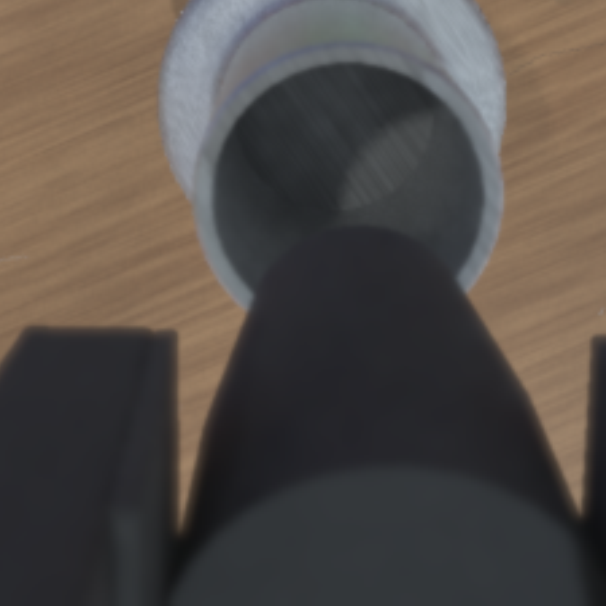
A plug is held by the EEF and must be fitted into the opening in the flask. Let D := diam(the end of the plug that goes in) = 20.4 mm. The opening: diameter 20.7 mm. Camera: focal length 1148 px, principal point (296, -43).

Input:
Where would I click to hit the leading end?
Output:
(358, 330)

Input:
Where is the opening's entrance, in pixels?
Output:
(347, 197)

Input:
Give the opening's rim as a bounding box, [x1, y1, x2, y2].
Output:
[211, 62, 484, 330]

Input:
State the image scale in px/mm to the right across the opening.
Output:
13.2

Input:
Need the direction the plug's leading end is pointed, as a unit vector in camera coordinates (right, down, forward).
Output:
[0.01, -0.17, 0.98]

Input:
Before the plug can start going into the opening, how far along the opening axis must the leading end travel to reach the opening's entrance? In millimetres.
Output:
3.7 mm

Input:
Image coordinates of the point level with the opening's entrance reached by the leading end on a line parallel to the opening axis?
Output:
(356, 311)

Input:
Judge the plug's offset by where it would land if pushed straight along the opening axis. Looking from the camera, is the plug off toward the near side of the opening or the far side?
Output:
Far side

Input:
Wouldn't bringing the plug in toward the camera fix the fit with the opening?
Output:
Yes

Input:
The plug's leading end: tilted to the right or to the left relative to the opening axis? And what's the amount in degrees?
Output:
1 degree right

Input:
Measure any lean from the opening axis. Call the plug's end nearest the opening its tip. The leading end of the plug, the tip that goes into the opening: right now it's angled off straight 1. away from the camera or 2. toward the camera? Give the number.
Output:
2

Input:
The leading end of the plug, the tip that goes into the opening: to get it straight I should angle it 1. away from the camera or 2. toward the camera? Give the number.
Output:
1
